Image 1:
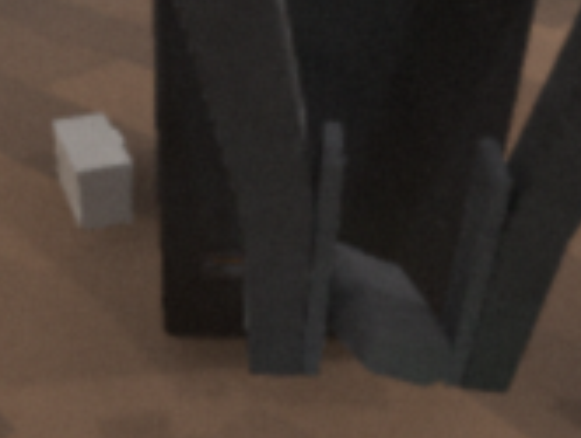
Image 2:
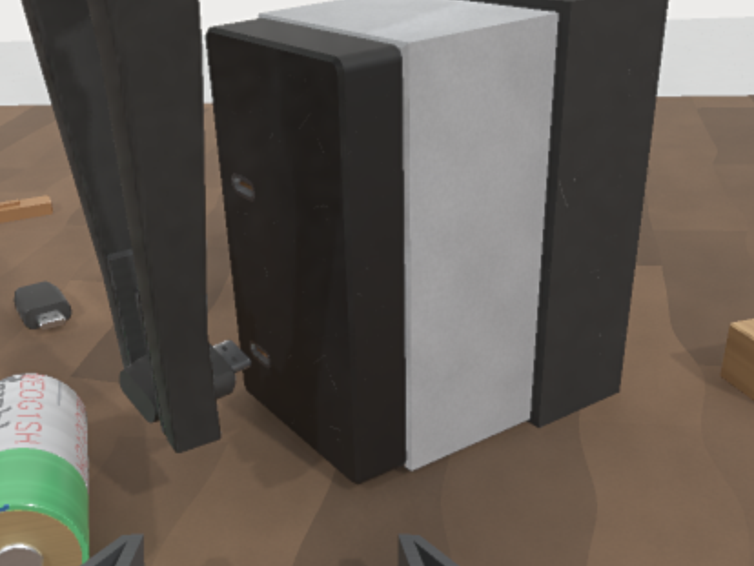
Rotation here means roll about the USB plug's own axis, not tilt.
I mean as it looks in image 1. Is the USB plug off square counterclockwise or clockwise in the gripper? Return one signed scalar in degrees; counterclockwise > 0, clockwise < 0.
-23
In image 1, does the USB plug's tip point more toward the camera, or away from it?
Away
